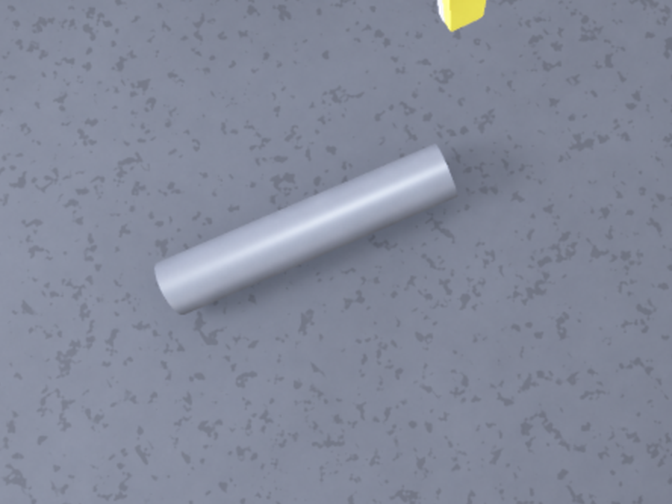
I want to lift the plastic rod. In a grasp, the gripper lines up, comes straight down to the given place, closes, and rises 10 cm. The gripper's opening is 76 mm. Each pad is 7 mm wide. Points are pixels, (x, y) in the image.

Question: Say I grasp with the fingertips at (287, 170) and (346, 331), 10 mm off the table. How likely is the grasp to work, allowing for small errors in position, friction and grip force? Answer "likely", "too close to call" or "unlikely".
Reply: likely
